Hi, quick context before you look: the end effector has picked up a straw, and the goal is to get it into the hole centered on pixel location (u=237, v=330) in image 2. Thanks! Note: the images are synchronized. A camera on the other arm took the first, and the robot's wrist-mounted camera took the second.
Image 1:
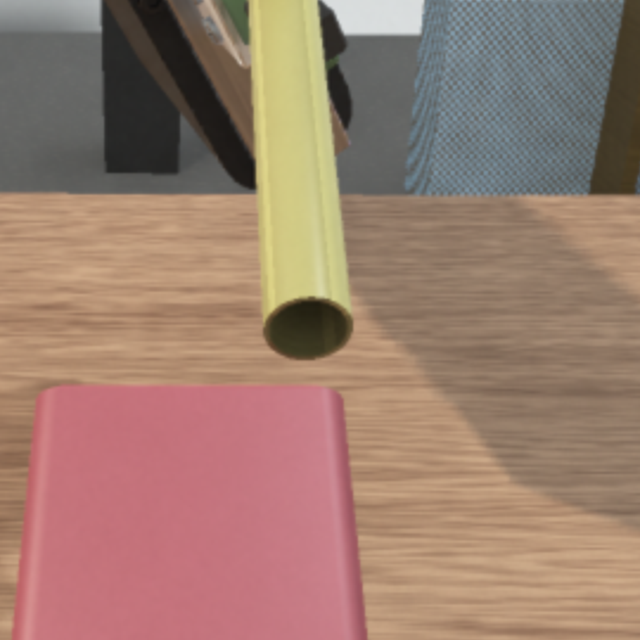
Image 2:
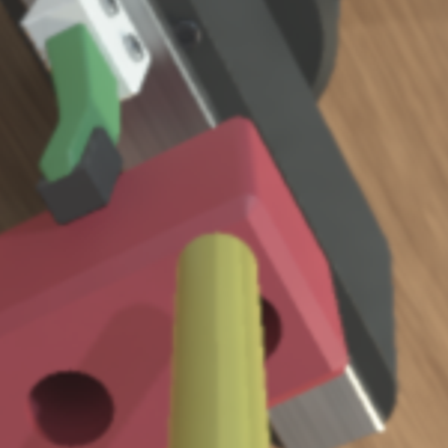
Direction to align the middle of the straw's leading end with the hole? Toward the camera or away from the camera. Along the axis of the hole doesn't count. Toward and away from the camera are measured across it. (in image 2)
Away
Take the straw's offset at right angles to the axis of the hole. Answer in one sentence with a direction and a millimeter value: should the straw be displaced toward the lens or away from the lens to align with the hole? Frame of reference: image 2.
It should be displaced 13.2 mm away from the lens.
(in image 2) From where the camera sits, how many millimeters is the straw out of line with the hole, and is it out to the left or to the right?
2.0 mm, to the left
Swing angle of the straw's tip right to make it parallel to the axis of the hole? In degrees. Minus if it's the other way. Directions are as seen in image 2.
-1
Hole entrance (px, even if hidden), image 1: (178, 439)
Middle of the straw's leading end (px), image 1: (308, 329)
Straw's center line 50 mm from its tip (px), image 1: (285, 42)
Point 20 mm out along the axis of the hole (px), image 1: (179, 292)
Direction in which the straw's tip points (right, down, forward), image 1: [-0.01, 0.79, -0.61]
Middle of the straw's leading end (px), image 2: (216, 270)
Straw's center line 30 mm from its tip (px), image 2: (218, 399)
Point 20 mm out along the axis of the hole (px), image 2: (242, 410)
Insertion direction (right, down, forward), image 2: [-0.02, -0.42, 0.91]
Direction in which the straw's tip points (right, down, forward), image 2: [0.00, -0.42, 0.91]
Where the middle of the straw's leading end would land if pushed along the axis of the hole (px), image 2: (214, 232)
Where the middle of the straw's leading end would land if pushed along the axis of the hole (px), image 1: (315, 415)
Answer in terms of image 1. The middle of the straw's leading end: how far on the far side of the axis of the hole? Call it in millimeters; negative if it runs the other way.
-2.9
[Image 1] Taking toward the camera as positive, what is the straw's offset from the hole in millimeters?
2.9 mm
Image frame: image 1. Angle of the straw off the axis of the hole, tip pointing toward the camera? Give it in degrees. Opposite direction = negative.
1
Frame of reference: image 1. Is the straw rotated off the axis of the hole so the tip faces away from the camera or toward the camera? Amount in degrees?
Toward, 1°
